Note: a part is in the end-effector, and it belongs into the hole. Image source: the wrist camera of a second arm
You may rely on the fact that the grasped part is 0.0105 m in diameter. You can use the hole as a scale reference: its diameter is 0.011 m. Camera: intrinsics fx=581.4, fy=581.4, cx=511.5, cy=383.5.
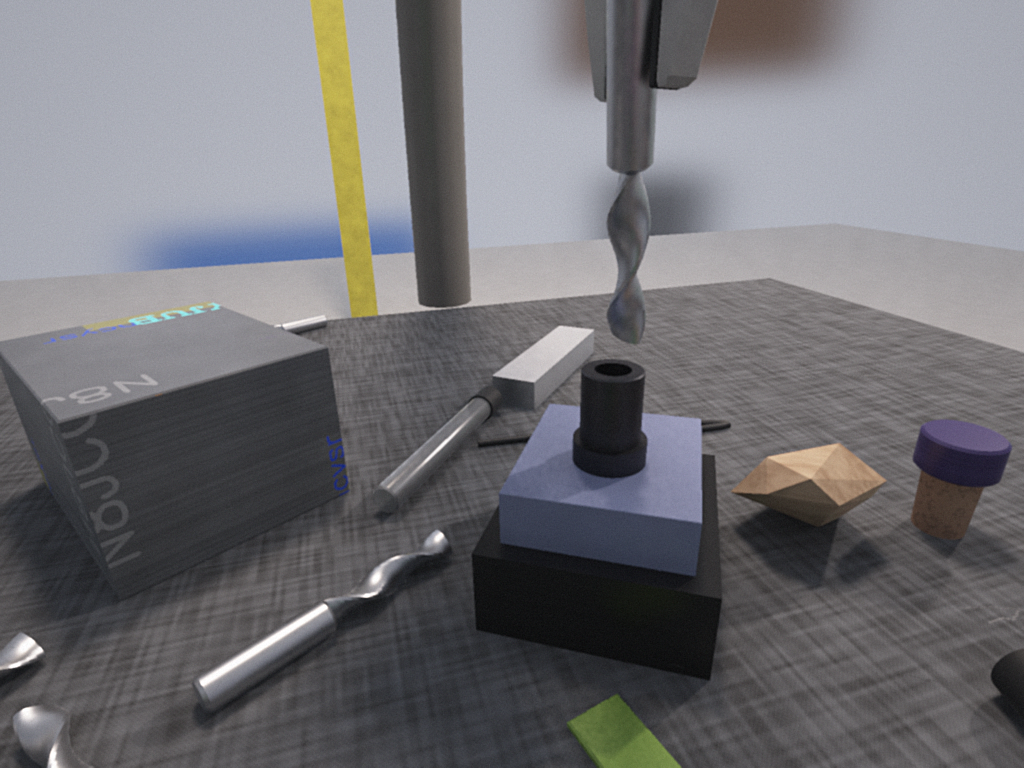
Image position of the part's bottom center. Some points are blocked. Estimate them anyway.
(625, 335)
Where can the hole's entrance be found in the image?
(613, 369)
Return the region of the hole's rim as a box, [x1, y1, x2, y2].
[594, 362, 632, 376]
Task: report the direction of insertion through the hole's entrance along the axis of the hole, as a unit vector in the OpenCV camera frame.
[0.02, 0.92, 0.38]
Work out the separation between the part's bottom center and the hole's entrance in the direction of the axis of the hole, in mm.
11.1
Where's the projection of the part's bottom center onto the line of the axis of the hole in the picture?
(614, 332)
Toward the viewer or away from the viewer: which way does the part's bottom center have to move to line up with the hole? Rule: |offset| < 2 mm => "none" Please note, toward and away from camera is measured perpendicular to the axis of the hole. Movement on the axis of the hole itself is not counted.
away
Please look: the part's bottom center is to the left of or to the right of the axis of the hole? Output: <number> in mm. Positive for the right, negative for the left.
2.9
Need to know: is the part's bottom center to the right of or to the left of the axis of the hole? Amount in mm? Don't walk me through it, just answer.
2.9 mm right
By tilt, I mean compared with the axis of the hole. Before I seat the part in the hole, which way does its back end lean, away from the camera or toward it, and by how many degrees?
Toward the camera, by 17 degrees.
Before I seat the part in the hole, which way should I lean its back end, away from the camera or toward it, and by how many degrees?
Away from the camera, by 17 degrees.
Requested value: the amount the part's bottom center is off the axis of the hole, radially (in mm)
4.0
